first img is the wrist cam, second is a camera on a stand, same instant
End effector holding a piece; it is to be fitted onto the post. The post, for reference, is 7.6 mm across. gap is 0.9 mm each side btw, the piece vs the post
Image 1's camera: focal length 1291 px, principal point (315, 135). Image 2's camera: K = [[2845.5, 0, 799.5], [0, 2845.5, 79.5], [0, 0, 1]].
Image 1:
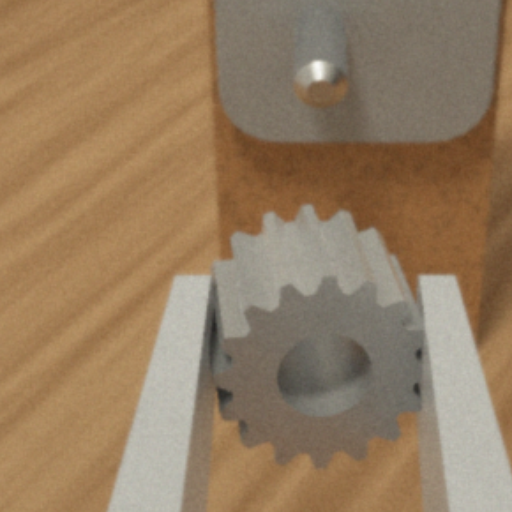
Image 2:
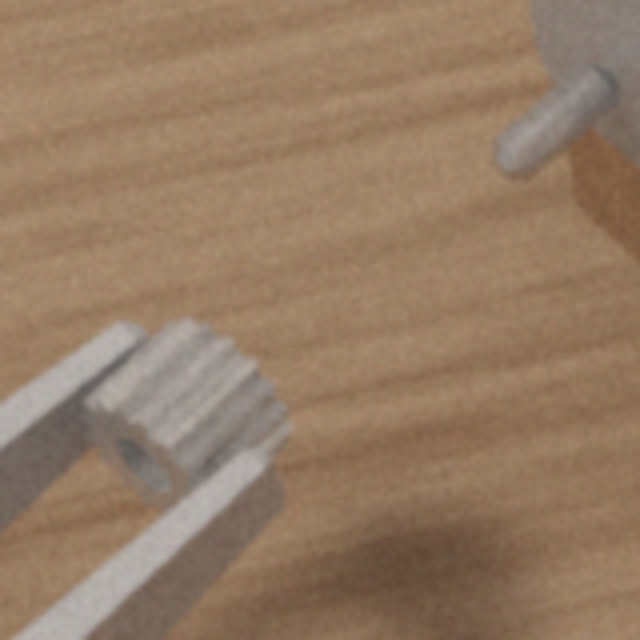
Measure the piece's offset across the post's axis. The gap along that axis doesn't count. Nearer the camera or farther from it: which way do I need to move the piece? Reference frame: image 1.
Farther from it.

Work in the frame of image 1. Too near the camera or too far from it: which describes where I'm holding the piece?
Too near the camera.

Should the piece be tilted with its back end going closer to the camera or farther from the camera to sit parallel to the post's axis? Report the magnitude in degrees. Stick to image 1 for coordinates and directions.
farther, 12°

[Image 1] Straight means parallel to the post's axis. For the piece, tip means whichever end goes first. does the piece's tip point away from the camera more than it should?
yes

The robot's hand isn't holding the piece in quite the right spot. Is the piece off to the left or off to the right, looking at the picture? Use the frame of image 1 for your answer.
It's off to the left.

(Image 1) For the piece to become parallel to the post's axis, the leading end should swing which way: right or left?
right
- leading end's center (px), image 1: (303, 296)
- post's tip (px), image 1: (320, 91)
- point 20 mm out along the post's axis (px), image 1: (321, 174)
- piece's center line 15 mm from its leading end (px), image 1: (323, 370)
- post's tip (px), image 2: (501, 170)
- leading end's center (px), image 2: (230, 381)
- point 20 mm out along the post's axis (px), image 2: (390, 267)
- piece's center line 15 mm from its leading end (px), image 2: (148, 459)
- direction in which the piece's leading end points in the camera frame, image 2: [0.58, -0.60, 0.55]
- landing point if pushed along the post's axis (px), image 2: (489, 154)
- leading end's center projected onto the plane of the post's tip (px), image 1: (306, 80)

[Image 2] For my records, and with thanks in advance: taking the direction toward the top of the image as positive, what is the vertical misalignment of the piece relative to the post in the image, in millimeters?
+2.6 mm

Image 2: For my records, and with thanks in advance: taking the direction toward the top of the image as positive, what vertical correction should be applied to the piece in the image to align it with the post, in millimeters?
-2.6 mm
